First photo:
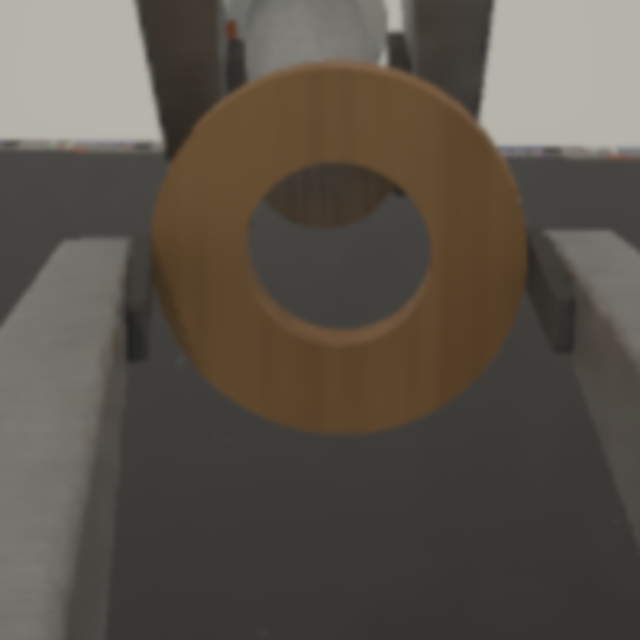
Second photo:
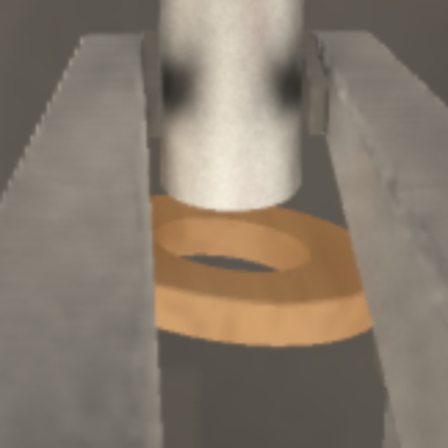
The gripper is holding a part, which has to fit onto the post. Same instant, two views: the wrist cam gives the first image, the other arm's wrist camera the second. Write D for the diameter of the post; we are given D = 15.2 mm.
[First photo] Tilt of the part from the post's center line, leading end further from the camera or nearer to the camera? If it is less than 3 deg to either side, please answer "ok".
further
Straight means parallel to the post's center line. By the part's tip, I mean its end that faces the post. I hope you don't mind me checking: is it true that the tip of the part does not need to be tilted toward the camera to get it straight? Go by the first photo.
No
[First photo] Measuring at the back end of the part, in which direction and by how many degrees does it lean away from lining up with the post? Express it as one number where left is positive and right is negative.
+6.1°
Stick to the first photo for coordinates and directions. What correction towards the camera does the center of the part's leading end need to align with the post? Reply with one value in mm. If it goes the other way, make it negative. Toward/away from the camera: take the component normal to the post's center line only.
4.9
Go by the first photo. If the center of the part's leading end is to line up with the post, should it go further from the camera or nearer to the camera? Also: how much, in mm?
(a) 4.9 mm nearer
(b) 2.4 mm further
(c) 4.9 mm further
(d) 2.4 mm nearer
a
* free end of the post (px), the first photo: x=325, y=159
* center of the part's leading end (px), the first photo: x=340, y=241
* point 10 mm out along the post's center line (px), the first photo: x=331, y=195
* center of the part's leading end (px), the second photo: x=232, y=243
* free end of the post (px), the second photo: x=229, y=180
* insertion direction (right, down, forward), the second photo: [-0.01, -0.97, -0.25]
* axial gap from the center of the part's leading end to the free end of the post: 9.9 mm
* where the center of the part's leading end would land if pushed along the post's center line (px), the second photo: x=232, y=163
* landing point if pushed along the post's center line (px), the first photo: x=334, y=203
